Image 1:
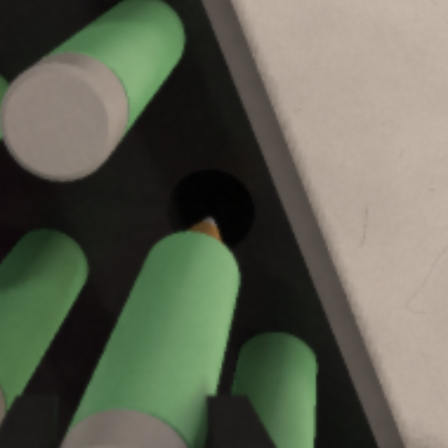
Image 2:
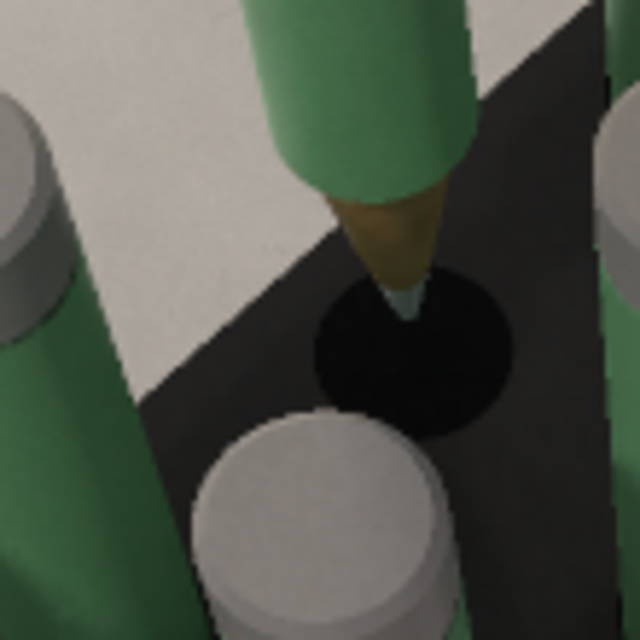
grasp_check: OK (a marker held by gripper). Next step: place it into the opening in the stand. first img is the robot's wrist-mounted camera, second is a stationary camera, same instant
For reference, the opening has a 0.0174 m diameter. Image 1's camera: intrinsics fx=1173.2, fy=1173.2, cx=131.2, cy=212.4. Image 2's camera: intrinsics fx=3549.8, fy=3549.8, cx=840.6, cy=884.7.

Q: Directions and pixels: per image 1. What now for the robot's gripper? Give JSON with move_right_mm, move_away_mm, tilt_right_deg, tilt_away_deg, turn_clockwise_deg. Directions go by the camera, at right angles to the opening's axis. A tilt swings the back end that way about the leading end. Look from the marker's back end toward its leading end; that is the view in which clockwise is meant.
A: {"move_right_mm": -0.4, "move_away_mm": 0.0, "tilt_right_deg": 0, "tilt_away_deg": 0, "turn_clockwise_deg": 0}
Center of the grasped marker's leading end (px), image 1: (209, 221)
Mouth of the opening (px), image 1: (210, 211)
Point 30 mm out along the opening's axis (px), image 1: (193, 262)
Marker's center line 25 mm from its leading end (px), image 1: (194, 265)
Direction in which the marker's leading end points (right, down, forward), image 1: [0.16, -0.29, 0.94]
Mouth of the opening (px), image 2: (413, 351)
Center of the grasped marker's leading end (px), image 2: (407, 312)
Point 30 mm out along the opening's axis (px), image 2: (381, 166)
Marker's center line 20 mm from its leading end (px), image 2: (386, 187)
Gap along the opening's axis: 6.2 mm
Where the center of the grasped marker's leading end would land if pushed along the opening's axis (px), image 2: (413, 347)
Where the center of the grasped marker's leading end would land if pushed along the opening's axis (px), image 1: (212, 212)
